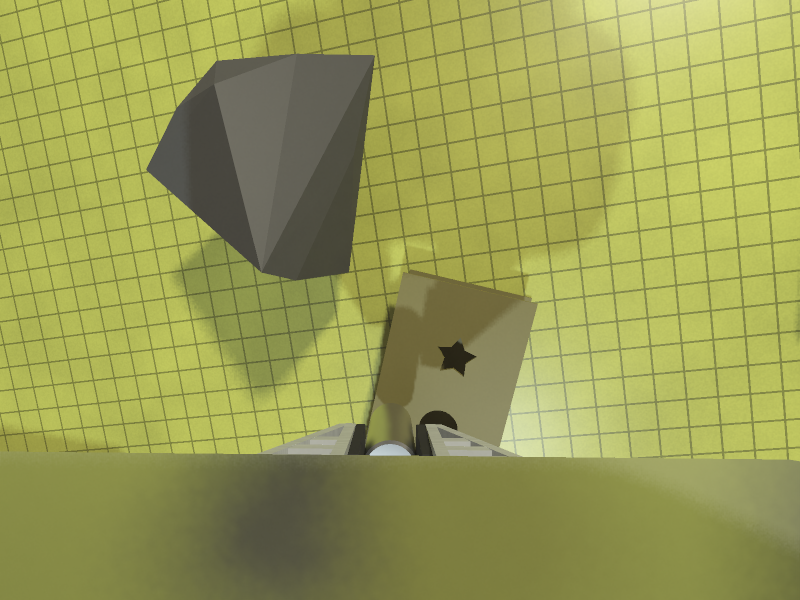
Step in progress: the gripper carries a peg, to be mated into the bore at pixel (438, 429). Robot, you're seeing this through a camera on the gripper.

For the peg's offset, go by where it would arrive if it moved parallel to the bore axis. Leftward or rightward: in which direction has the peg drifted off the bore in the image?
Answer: Leftward

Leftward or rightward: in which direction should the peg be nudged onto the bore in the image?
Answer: Rightward

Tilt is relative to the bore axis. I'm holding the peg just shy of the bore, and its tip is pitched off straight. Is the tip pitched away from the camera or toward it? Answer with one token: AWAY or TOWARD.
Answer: AWAY

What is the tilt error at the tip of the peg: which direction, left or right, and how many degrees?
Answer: Left, 7°

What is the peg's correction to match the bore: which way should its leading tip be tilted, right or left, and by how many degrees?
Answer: Right, 7 degrees

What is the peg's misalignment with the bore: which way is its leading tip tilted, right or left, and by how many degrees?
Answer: Left, 7 degrees

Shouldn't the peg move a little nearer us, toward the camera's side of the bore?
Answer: No

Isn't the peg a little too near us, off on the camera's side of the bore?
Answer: Yes
